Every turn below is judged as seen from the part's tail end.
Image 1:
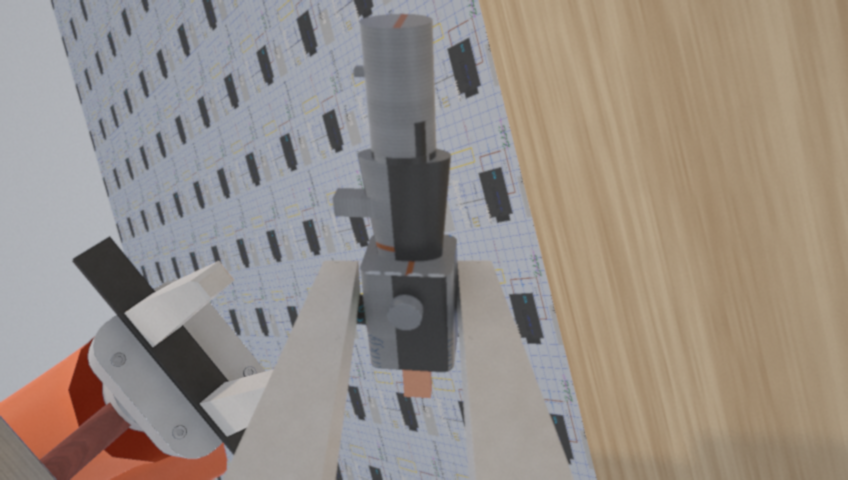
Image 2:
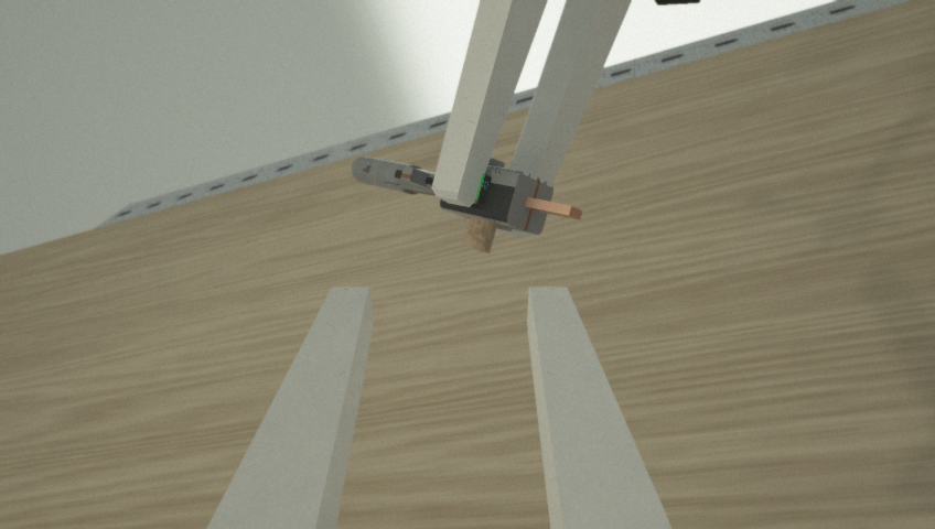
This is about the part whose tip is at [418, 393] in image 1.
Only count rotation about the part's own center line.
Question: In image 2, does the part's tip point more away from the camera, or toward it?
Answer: Toward
